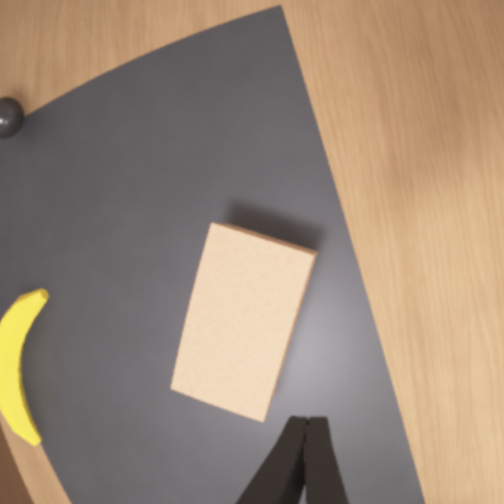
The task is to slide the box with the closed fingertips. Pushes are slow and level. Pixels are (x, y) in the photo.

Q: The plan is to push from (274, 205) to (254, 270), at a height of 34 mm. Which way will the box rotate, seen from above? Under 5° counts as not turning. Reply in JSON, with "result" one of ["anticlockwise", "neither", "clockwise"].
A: {"result": "neither"}
